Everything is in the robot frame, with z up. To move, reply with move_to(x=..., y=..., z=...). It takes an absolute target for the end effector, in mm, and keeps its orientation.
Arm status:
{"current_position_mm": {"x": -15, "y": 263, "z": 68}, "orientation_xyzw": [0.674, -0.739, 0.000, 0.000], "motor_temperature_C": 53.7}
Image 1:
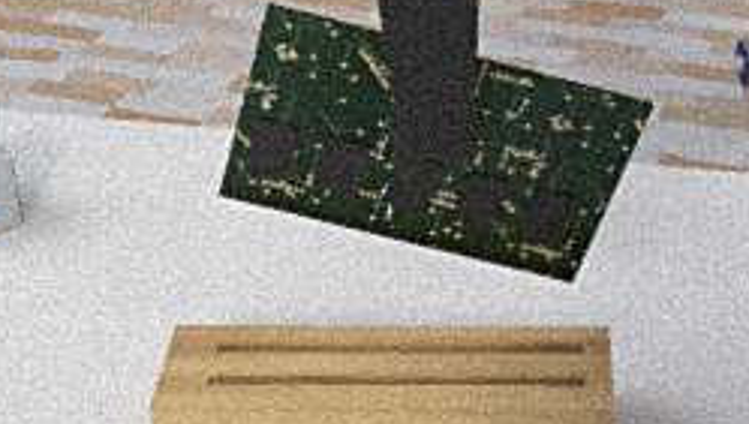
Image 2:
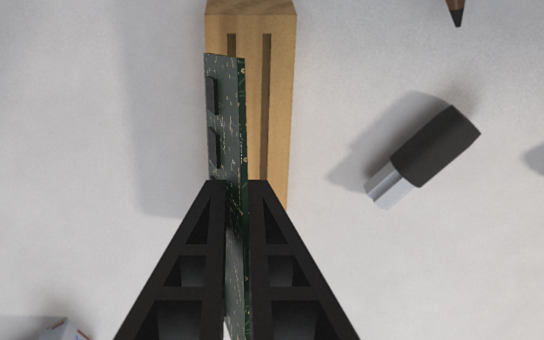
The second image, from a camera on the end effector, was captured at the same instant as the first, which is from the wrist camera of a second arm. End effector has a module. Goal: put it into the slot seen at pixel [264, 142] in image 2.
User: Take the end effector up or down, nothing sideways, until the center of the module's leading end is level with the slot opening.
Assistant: move_to(x=-15, y=263, z=45)

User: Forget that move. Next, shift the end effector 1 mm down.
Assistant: move_to(x=-15, y=263, z=67)
